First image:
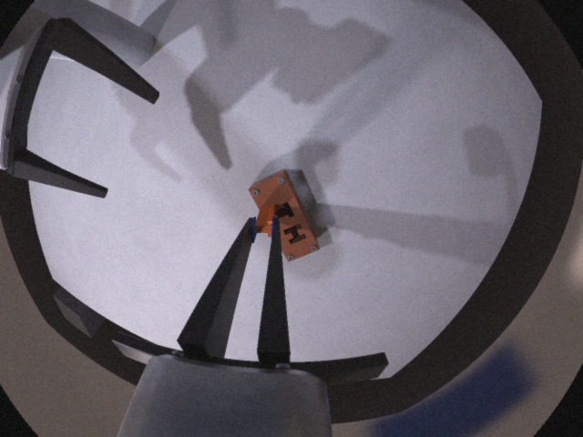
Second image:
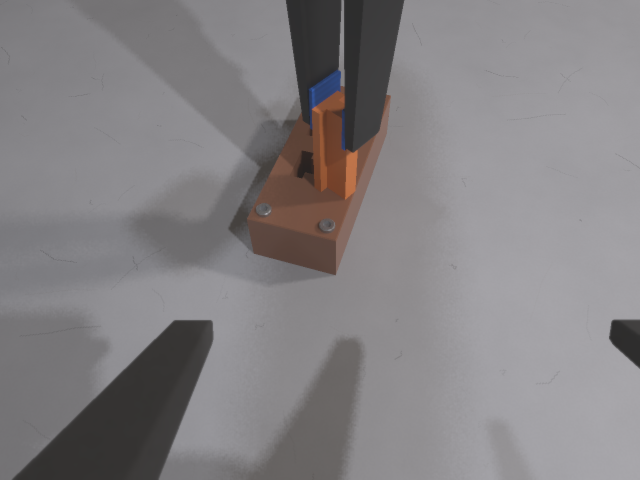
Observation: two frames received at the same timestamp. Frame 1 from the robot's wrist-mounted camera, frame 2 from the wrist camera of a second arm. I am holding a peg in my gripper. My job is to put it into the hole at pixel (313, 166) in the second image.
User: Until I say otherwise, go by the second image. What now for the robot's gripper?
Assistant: Twist the peg 25 degrees counterclockwise, as seen from its back end. Move the peg 10.6 mm left and 12.1 mm to the far side. Then guide it straight in.
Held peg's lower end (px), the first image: (267, 210)
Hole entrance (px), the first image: (283, 212)
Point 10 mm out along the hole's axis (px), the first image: (283, 215)
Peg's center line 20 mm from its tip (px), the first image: (265, 218)
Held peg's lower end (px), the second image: (337, 186)
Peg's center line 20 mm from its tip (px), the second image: (338, 153)
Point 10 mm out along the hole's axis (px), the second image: (312, 150)
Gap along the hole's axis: 0.2 mm
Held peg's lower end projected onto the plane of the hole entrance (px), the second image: (337, 187)
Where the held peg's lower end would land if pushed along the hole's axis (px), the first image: (267, 210)
